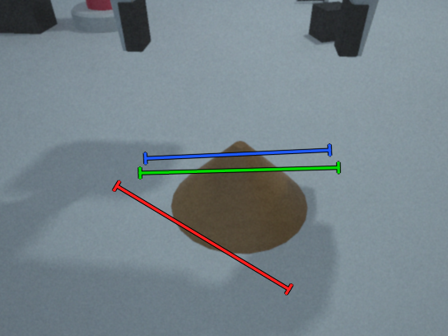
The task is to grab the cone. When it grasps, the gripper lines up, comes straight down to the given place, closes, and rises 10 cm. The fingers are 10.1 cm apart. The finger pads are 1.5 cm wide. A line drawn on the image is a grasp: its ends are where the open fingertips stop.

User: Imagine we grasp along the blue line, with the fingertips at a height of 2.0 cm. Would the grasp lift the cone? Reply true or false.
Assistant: false
